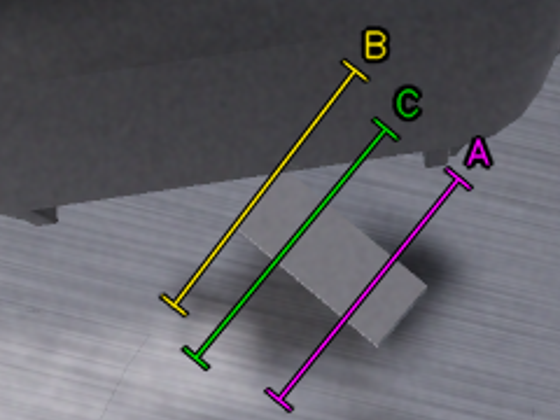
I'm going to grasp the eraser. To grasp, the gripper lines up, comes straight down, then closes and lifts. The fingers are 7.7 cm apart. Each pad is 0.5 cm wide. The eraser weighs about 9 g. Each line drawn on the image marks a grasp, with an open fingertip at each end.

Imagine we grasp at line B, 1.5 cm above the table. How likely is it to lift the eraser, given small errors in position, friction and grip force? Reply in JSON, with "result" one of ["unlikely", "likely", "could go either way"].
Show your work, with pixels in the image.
Open fingertips: (174, 305) and (355, 70)
Way in: clear.
Between the pads: nothing. They close 0.4 cm short of it.
Answer: {"result": "unlikely"}
